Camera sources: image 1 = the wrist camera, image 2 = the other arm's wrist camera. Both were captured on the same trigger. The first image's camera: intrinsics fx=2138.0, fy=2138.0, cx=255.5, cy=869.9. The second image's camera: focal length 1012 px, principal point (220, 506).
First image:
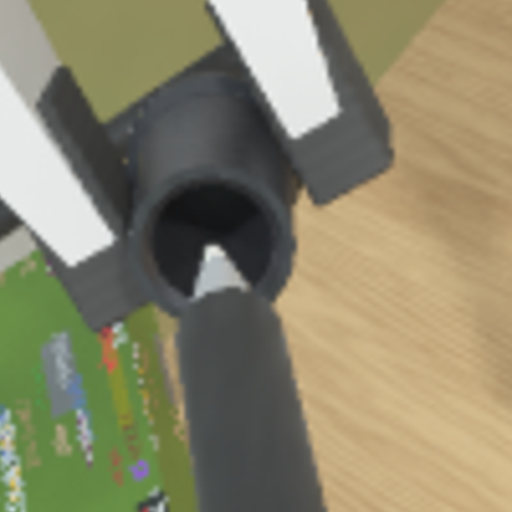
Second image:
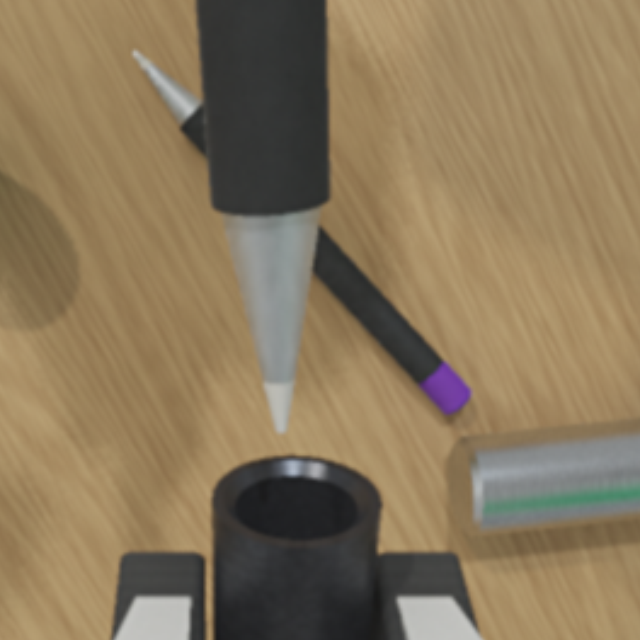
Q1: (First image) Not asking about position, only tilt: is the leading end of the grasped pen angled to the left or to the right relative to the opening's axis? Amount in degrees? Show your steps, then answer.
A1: Leading end at (212, 249)
50 mm back along its center line: (253, 464)
If it were straight, that would be at (204, 463)
The difference has a component of 48.5 px to the right
At about 11.2 px/mm, that's 48.5 / 11.2 = 4.3 mm
Its rear end leans asin(4.3 / 50) = 5° that way, so its leading end points to the left
=> 5° left

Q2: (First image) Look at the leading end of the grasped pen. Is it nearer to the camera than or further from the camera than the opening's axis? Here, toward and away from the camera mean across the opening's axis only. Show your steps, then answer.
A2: The first image: leading end at (212, 249), opening at (212, 248)
The second image: leading end at (281, 430), opening at (296, 498)
Let g be the gap along the axis, d the offset away from the first image's camera, and s the offset to the right in the first image
s ≈ 0.1 mm
In the first image it looks 0.1 mm out along the axis: 0.37 g + 0.93 d = 0.1
In the second image it looks 6.9 mm out along the axis: 0.84 g + 0.48 d + 0.25 s = 6.9
Solving: g = 10.5 mm, d = -4.1 mm
=> Nearer

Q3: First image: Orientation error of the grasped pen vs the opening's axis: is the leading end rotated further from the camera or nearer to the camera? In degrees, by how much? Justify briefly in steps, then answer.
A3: If it were straight, the grasped pen would be seen about 22° from end-on
It's seen about 22° from end-on
Its rear end leans 22 - 22 = 0°
=> 0°
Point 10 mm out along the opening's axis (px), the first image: (210, 283)
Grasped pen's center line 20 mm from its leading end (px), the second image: (272, 236)
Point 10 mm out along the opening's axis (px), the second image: (300, 418)
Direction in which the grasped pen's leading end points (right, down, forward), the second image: [0.07, 0.86, 0.51]
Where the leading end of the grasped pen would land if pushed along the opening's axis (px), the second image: (278, 515)
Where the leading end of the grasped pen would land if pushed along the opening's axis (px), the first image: (214, 213)

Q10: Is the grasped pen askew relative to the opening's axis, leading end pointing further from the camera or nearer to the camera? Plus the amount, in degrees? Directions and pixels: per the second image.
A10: 2° nearer

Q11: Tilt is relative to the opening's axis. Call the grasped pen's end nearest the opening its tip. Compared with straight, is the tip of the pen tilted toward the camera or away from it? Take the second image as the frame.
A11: The tip is tilted 2° toward the camera.

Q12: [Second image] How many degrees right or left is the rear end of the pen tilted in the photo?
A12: 4° left.
